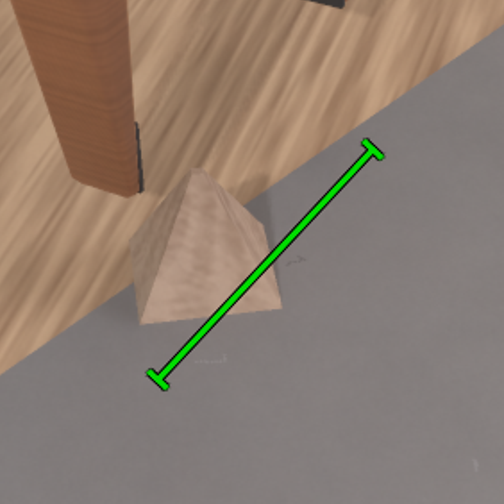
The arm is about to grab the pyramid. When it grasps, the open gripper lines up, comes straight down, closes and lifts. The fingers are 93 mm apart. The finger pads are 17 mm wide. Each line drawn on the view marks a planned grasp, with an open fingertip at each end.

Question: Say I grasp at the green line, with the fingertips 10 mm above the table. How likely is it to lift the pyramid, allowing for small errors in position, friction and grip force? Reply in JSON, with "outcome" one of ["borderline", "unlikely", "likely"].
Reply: {"outcome": "unlikely"}
